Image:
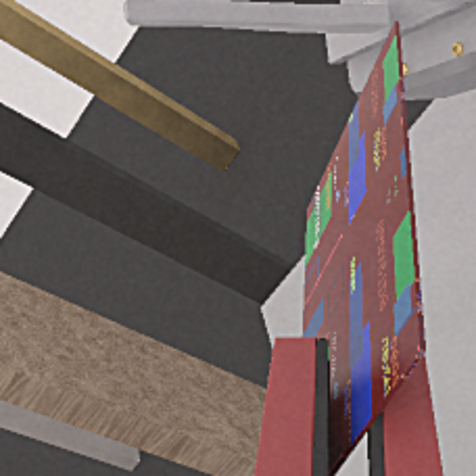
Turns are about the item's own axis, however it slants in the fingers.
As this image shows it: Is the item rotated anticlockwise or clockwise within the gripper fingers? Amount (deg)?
clockwise, 21 degrees
